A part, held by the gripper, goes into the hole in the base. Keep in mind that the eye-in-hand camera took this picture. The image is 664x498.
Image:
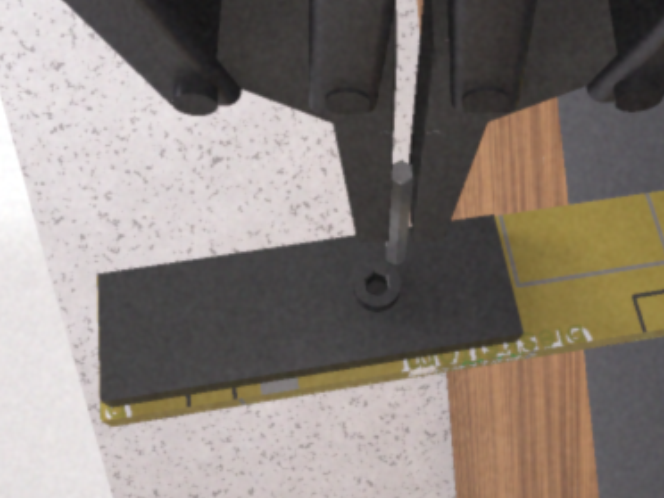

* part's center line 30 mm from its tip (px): (399, 194)

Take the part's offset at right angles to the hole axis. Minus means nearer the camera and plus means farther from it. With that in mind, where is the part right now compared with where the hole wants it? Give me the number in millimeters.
+5 mm

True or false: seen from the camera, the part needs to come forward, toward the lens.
True
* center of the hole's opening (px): (377, 283)

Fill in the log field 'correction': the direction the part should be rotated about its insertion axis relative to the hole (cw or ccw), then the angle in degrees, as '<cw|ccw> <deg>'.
ccw 9

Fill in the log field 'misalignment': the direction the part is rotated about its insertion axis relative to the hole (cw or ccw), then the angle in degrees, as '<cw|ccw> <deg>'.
cw 9
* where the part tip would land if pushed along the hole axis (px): (395, 258)
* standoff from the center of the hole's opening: 2 mm

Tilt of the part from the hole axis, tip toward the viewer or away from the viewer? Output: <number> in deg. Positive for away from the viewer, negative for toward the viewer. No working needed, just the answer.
0
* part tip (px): (395, 255)
